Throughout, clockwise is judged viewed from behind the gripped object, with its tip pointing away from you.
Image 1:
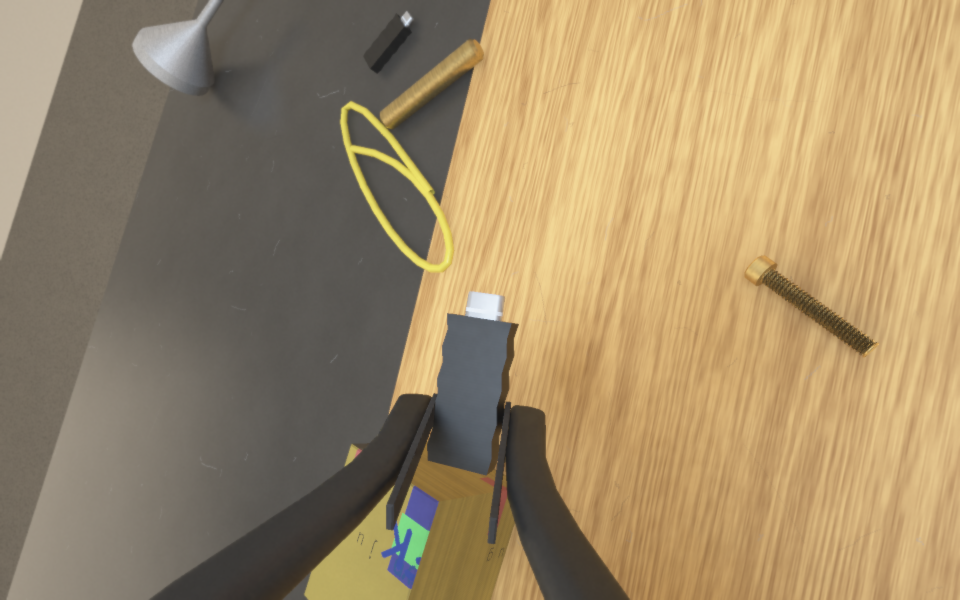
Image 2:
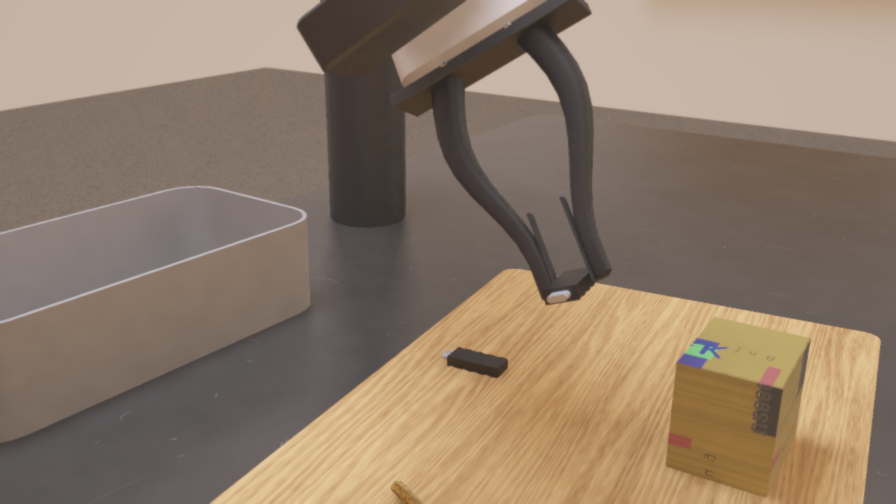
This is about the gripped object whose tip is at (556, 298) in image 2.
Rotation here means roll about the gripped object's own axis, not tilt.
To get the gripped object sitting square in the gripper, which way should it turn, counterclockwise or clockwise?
clockwise

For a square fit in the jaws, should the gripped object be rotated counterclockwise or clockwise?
clockwise
